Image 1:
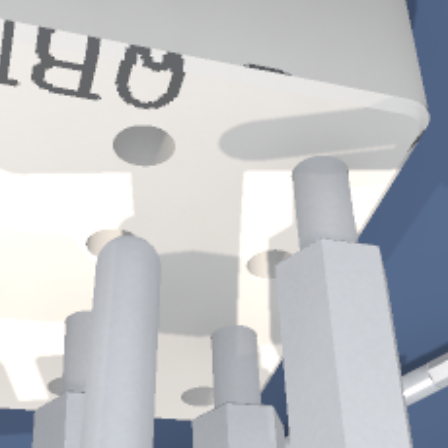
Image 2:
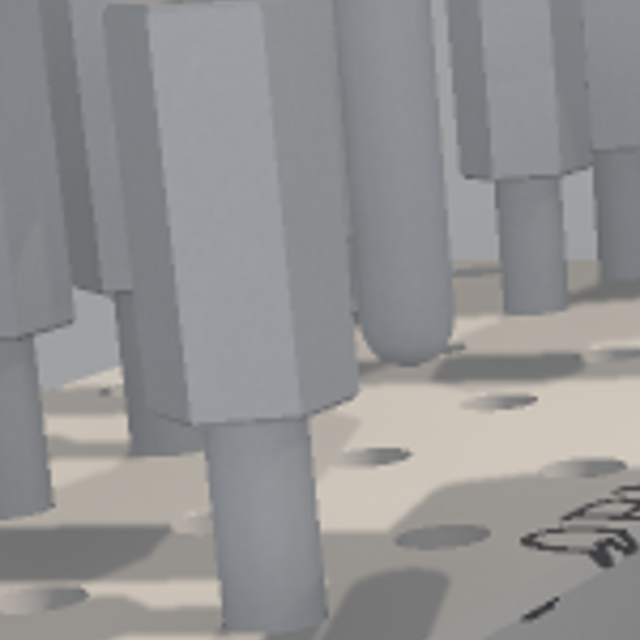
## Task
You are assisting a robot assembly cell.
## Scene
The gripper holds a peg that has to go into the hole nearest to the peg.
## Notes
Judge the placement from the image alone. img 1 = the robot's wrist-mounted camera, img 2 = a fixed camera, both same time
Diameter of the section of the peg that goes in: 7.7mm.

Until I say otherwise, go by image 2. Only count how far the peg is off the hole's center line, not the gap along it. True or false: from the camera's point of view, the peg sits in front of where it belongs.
False
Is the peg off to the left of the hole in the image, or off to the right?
It's off to the left.
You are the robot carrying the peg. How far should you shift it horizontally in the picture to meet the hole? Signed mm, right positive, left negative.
+1.3 mm
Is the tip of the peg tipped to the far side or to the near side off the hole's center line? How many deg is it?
near side, 3°
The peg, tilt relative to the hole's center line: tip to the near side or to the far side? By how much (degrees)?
near side, 3°
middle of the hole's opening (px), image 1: [144, 146]
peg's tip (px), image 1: [130, 241]
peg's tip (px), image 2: [410, 365]
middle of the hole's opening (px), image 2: [442, 536]
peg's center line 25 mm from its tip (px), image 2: [385, 47]
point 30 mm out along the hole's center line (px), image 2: [410, 162]
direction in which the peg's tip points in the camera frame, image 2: [0.07, 0.97, 0.22]
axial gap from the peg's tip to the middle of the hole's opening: 13.7 mm
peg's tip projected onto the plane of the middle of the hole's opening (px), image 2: [425, 531]
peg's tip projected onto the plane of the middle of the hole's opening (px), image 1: [131, 156]
